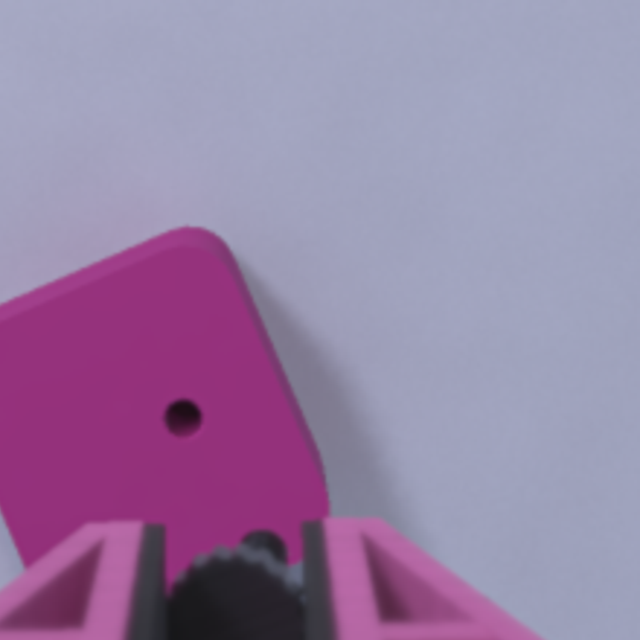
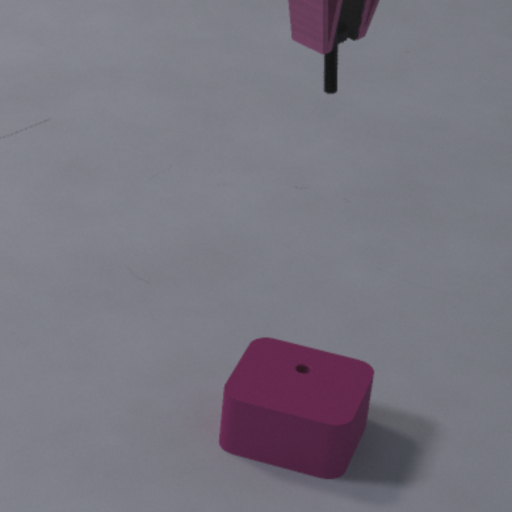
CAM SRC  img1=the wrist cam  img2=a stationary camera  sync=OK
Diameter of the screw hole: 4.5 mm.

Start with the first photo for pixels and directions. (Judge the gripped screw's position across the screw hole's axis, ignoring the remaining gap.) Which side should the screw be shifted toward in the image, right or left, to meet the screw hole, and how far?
Left, 8.8 mm

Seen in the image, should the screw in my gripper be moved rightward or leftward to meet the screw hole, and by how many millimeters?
Leftward, 8.8 mm

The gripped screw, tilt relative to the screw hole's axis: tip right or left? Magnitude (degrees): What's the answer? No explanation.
right, 6°

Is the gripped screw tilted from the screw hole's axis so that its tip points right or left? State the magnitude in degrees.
right, 6°

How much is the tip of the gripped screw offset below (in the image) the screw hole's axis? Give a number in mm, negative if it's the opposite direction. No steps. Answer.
-8.9

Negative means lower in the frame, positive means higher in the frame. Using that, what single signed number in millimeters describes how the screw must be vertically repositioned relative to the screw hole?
-8.9 mm

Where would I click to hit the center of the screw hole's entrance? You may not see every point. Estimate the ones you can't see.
[183, 419]

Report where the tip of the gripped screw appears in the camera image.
[263, 554]

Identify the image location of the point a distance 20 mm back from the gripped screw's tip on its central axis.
[232, 628]

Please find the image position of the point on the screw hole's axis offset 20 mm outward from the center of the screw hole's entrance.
[177, 458]

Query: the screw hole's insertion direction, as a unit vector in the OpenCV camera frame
[0.02, 0.02, 1.00]

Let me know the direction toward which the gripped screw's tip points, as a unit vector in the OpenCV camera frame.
[0.13, 0.06, 0.99]

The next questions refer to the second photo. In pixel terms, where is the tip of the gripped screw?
[330, 91]

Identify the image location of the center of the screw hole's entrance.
[303, 368]

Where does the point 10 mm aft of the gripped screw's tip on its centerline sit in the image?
[330, 59]

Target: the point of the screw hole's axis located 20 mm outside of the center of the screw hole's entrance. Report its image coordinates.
[310, 314]

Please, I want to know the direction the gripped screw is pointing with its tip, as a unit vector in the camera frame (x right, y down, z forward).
[0.03, 0.82, 0.58]

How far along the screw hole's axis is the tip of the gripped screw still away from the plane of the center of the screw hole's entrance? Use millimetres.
88.5 mm

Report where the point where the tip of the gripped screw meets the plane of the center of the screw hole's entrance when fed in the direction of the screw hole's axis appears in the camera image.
[299, 345]

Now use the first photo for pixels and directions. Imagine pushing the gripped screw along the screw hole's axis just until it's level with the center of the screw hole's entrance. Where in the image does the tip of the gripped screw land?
[257, 344]
